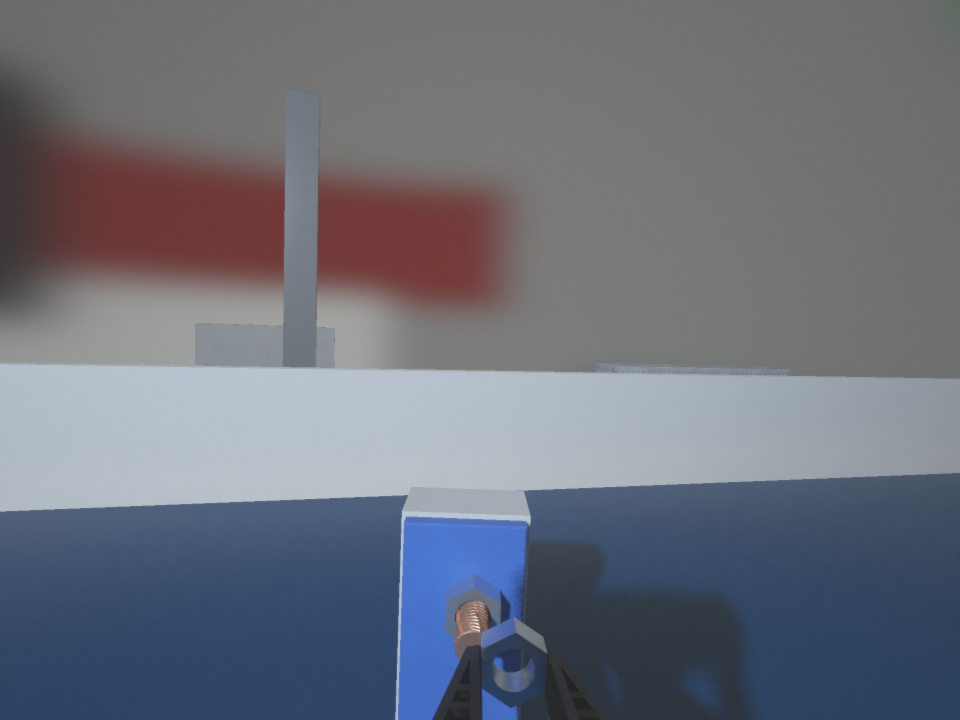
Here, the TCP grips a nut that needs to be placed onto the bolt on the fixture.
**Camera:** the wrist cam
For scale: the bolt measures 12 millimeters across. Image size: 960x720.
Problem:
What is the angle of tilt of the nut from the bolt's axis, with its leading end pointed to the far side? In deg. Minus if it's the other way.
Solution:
5
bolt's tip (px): [472, 648]
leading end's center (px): [511, 652]
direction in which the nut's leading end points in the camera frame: [0.00, 0.02, 1.00]
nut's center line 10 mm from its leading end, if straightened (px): [513, 673]
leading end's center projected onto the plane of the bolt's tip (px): [510, 647]
